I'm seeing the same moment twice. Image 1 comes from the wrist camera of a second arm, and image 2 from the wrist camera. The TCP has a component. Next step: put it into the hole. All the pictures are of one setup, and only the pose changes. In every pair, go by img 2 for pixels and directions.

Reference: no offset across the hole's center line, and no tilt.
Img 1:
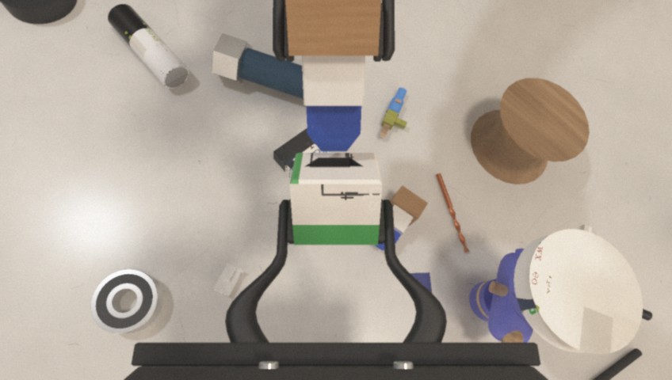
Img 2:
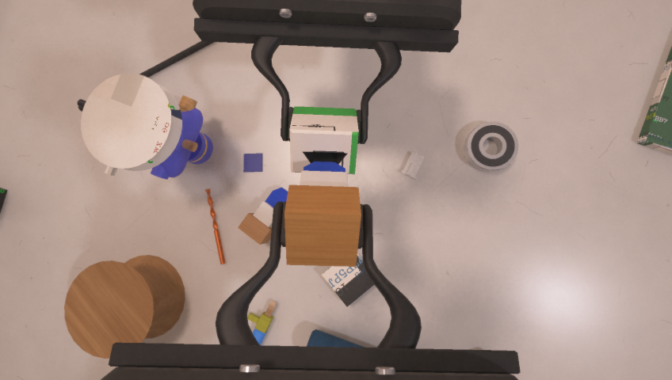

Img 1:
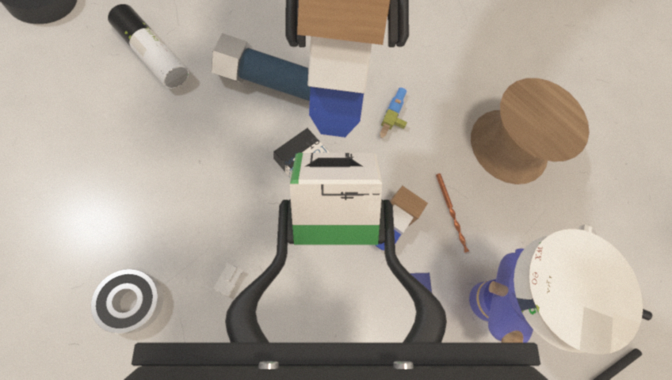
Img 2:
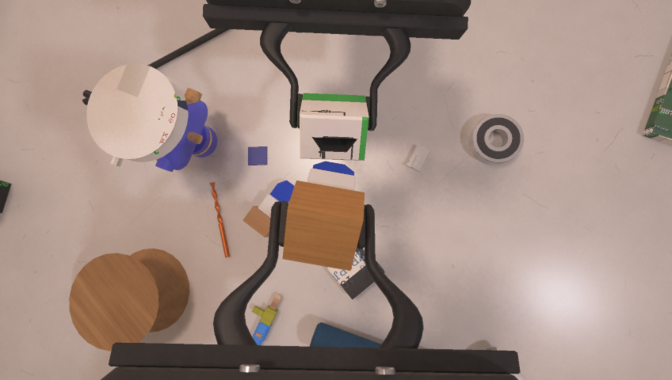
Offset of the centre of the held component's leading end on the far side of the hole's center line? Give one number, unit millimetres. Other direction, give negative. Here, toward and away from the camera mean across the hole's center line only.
+5.2

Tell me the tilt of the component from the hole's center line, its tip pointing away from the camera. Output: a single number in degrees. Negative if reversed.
+1

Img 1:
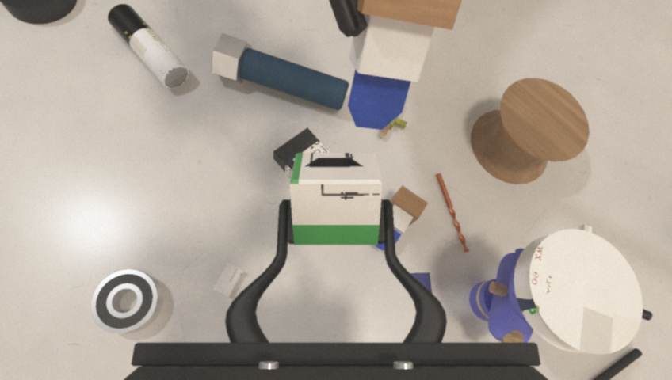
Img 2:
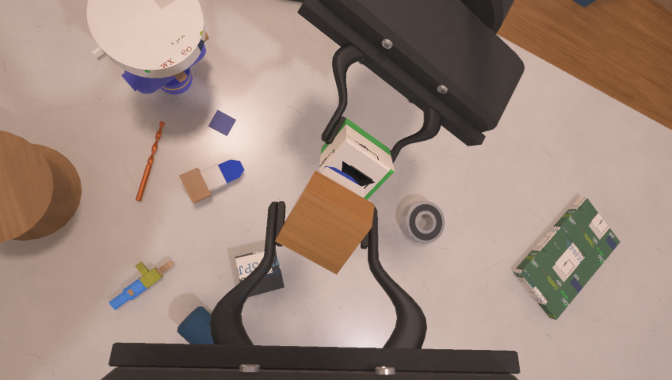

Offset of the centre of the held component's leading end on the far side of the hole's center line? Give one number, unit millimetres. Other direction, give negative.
-9.1

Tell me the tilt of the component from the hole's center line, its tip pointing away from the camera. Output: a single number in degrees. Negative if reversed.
+7

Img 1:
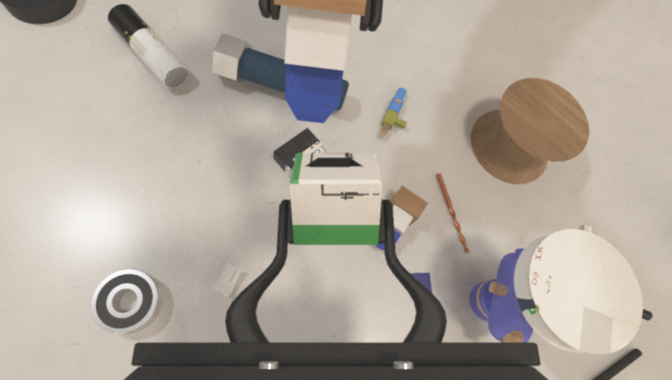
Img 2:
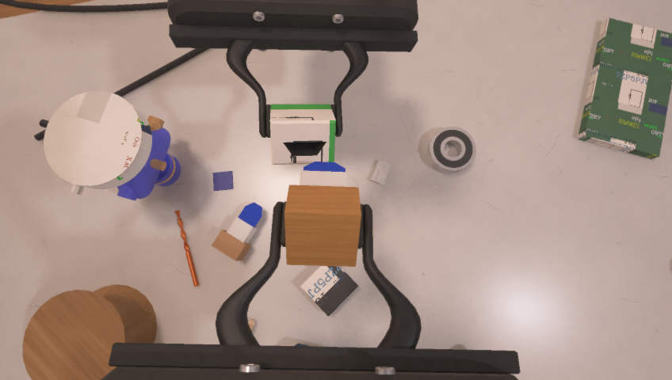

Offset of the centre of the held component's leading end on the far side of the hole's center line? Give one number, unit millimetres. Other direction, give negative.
+2.2

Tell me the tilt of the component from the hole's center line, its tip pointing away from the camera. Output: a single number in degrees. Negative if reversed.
-4

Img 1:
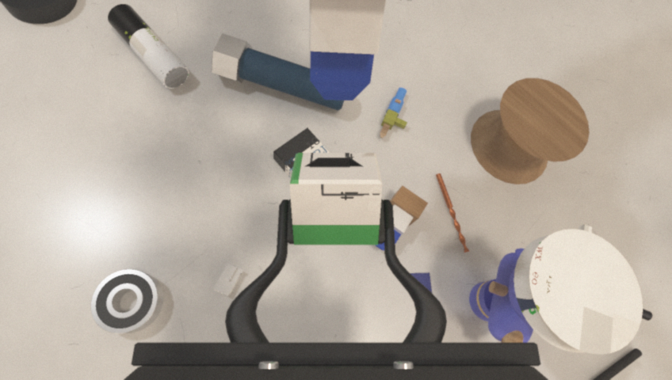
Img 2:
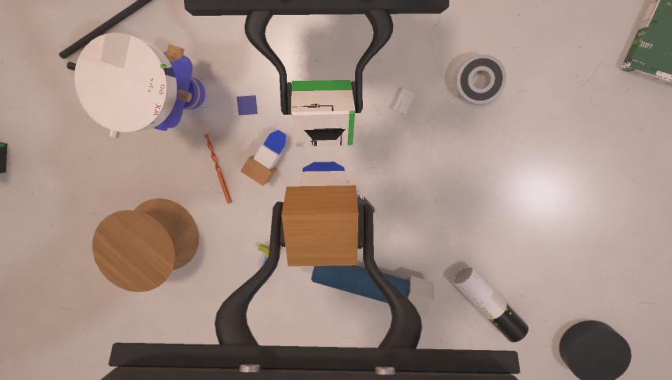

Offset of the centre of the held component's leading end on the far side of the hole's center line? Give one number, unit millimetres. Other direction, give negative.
-4.0

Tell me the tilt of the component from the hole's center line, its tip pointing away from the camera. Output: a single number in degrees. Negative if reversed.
+15

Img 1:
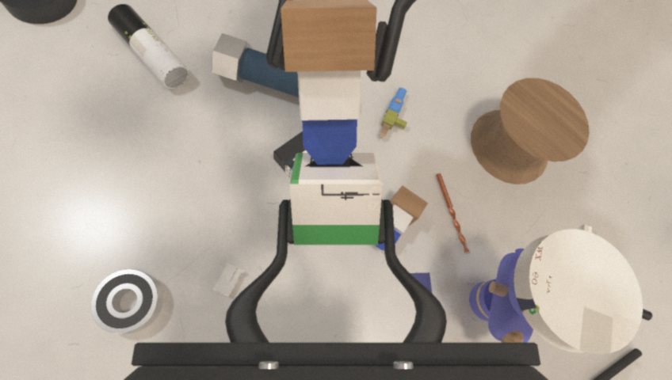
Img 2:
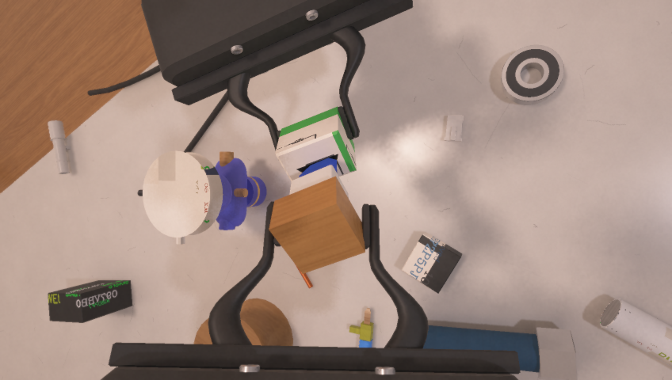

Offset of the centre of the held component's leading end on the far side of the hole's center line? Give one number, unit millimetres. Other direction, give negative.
-2.3

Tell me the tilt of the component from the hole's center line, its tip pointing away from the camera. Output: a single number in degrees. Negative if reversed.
0
